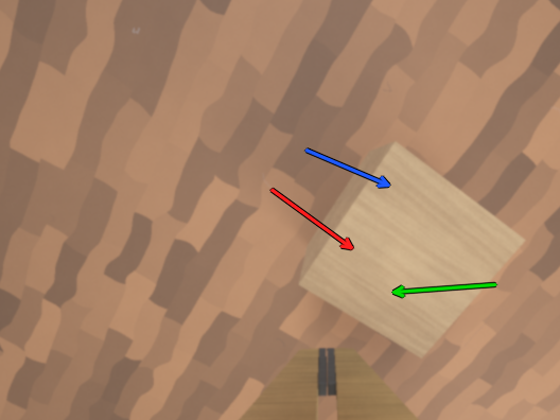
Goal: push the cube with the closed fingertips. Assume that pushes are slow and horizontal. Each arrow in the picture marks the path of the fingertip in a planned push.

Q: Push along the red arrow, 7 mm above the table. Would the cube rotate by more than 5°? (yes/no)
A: yes
